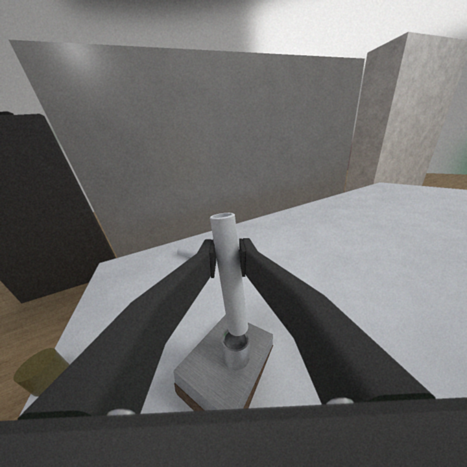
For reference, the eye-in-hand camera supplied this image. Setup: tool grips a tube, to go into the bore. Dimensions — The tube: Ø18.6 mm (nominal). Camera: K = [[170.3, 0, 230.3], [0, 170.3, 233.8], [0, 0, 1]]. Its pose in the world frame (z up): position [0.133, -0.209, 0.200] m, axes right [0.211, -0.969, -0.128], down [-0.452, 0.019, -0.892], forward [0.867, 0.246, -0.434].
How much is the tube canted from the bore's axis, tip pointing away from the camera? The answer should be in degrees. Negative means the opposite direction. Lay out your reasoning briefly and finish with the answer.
Tip at (238, 327)
50 mm back along its center line: (231, 280)
If it were straight, that would be at (237, 279)
The difference has a component of 0.6 px nearer to the camera
At about 0.65 px/mm, that's 0.6 / 0.65 = 0.9 mm
Its back end leans asin(0.9 / 50) = 1° that way, so its tip points further from the camera
Answer: 1
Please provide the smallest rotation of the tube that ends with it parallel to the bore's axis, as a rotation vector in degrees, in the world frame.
[5, 2, -1]
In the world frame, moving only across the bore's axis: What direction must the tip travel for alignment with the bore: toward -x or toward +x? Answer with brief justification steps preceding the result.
Move to the right ≈ -2.6 mm, along [0.19, -0.98, -0.10]
Move further from the camera ≈ -3.2 mm, along [0.96, 0.21, -0.16]
x: -2.6 × 0.19 + -3.2 × 0.96 = -3.6 mm
Answer: -x
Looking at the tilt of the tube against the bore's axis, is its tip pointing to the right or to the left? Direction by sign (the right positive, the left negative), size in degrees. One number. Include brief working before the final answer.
Tip at (238, 327)
50 mm back along its center line: (231, 280)
If it were straight, that would be at (237, 279)
The difference has a component of 6.1 px to the left
At about 1.19 px/mm, that's 6.1 / 1.19 = 5.1 mm
Its back end leans asin(5.1 / 50) = 6° that way, so its tip points to the right
Answer: 6
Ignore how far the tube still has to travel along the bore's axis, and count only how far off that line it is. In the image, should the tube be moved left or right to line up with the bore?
Left
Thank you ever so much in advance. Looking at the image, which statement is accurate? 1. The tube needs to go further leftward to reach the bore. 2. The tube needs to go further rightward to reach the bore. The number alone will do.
1
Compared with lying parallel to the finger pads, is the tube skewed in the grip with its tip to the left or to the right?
right
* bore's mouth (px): (235, 337)
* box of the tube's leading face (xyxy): [228, 319, 248, 335]
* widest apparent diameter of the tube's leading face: 20 px
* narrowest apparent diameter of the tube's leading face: 16 px
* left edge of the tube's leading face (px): (228, 328)
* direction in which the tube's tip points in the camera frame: [0.12, 0.95, 0.30]
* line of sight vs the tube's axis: 44 degrees
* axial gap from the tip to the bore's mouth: 9.1 mm
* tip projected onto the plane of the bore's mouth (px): (238, 335)
